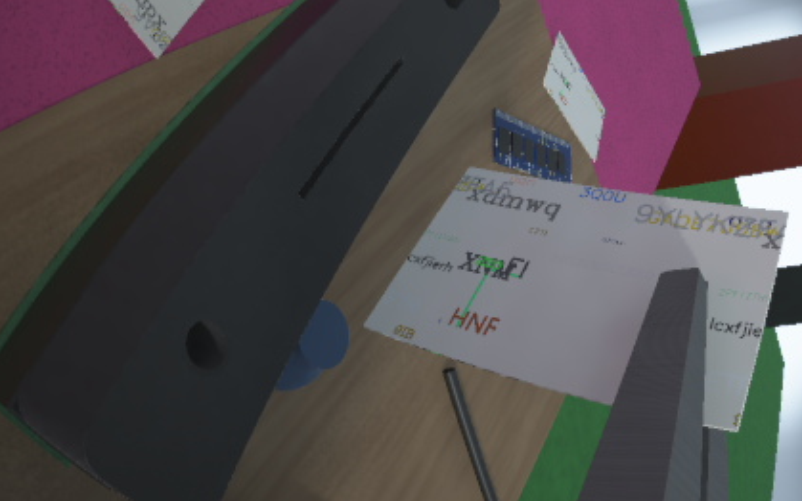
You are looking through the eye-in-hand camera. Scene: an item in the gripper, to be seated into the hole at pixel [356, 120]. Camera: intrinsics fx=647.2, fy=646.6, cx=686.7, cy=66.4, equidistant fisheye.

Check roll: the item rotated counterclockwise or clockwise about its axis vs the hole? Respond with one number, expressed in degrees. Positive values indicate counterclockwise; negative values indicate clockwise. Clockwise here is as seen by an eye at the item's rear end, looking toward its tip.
1
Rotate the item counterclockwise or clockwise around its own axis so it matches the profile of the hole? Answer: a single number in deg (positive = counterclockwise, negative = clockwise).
-1
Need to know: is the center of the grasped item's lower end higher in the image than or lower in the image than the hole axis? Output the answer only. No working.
lower
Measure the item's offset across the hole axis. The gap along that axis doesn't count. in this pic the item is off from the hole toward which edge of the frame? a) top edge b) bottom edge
b
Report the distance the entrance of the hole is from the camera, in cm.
16.6 cm
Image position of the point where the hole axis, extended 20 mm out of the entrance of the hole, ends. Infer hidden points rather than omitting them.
(416, 106)
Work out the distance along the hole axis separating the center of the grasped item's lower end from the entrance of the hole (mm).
8
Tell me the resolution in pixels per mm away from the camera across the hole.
2.7
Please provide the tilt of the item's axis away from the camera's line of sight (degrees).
53
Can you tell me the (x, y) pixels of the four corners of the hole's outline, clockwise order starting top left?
(400, 57), (404, 62), (304, 198), (299, 192)
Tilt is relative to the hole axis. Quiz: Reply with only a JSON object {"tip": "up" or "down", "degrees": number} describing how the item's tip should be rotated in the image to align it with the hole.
{"tip": "down", "degrees": 15}
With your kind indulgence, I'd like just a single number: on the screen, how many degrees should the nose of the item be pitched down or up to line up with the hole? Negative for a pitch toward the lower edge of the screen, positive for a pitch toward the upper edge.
-15°
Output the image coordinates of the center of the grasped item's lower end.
(419, 241)
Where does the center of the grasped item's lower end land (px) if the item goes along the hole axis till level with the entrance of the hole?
(397, 242)
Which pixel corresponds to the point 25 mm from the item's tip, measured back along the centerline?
(502, 262)
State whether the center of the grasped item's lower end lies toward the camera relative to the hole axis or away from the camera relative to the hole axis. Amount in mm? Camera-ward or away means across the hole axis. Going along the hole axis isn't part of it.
8 mm away
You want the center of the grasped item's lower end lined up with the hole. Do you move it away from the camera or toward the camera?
toward
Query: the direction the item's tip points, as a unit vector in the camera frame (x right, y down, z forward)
[-0.96, -0.07, 0.28]
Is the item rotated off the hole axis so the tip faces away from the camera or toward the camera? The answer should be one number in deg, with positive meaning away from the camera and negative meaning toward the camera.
1
